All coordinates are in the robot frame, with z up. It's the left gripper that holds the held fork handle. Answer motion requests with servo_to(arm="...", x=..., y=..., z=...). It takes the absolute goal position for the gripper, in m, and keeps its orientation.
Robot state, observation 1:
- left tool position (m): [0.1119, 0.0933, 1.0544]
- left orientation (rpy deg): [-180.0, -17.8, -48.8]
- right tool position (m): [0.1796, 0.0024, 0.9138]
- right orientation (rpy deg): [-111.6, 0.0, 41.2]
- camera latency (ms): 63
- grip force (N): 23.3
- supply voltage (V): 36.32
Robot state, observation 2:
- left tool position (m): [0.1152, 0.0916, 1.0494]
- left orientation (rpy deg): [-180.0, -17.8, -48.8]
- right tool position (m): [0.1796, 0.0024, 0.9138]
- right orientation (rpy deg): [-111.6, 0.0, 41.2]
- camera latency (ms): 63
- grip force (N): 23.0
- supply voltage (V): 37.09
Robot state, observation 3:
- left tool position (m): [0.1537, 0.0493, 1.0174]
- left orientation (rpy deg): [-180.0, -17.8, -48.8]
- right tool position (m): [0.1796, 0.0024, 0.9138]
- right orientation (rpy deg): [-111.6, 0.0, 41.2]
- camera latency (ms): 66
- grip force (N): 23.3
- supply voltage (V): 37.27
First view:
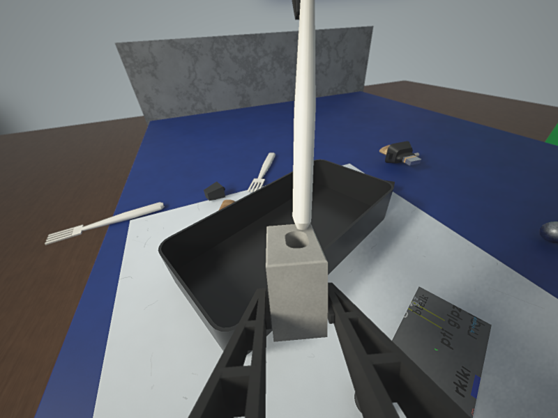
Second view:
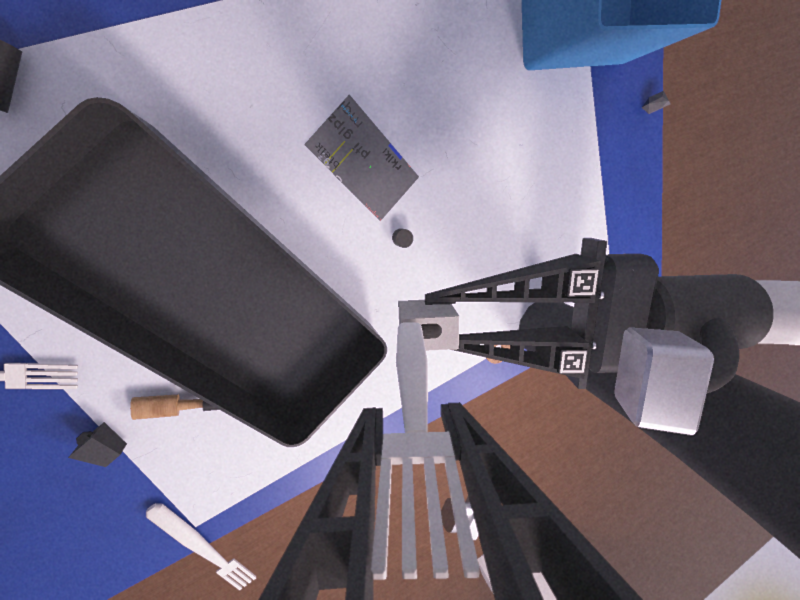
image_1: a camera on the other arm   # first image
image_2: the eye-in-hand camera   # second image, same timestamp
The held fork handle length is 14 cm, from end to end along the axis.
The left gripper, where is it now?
[0.1537, 0.0493, 1.0174]

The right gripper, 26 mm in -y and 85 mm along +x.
servo_to(arm="right", x=0.2646, y=-0.0236, z=0.9138)
